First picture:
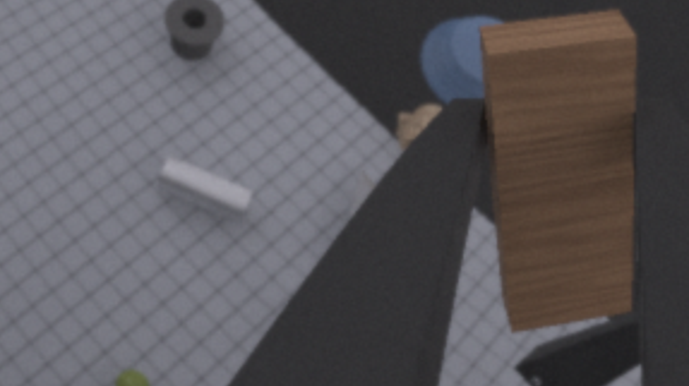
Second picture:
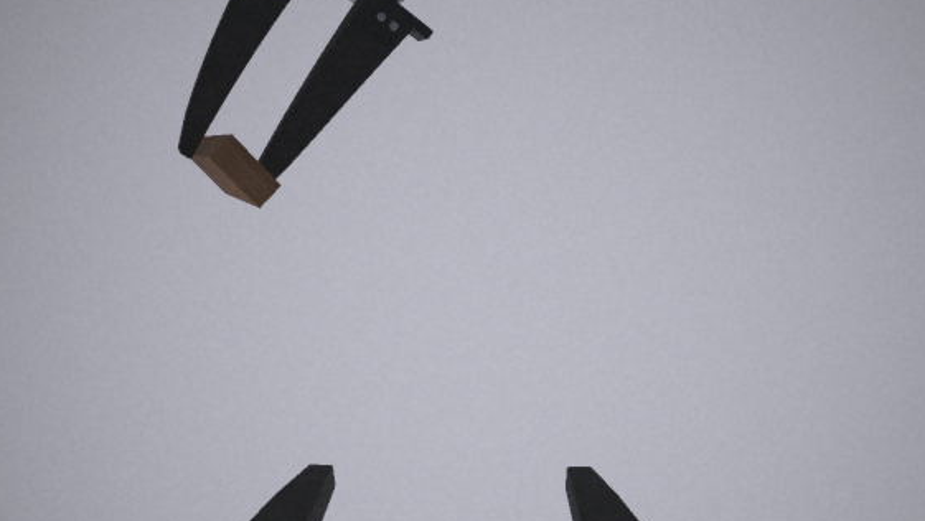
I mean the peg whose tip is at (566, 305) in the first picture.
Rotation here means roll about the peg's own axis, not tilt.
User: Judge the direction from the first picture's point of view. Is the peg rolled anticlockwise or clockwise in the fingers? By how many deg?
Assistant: Anticlockwise, 15.9°
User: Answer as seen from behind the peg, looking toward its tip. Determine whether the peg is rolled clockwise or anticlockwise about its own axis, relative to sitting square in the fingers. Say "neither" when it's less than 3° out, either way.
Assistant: Anticlockwise
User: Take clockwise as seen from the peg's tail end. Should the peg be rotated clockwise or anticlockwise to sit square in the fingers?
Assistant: Clockwise
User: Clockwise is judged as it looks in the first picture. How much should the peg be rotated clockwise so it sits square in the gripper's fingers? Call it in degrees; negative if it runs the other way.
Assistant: 15.9
